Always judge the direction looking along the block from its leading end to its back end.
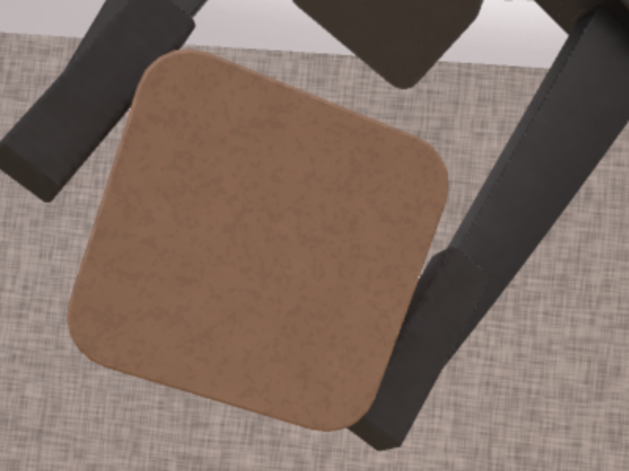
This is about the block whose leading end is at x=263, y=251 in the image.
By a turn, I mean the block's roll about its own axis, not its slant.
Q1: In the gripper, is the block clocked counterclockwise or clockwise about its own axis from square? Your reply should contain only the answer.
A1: counterclockwise
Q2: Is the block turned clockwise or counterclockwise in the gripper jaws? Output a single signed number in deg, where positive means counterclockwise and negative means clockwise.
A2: 19
